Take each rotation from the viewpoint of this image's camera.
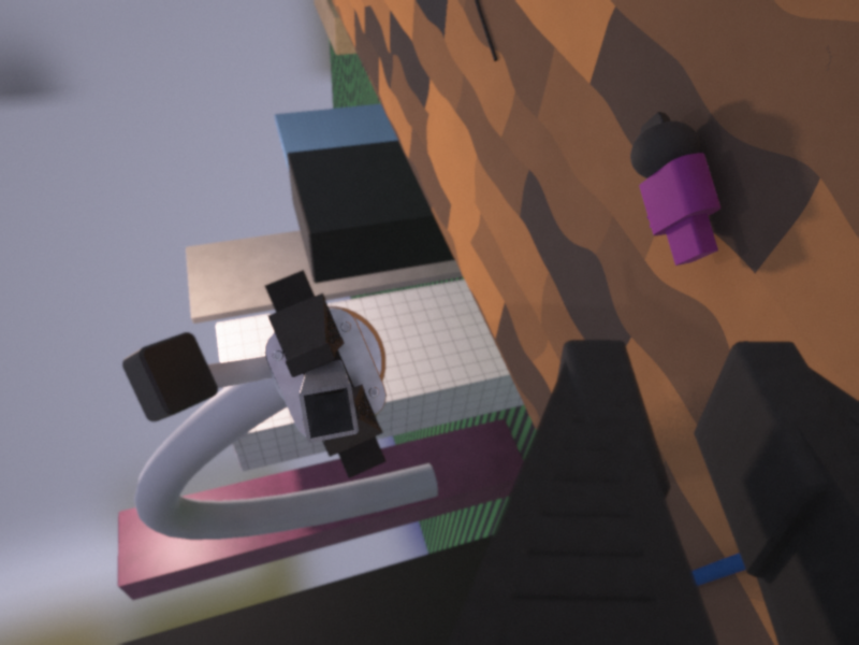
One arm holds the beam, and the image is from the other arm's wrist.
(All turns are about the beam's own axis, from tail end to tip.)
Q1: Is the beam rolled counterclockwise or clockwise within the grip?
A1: clockwise
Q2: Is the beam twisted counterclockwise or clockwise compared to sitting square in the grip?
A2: clockwise
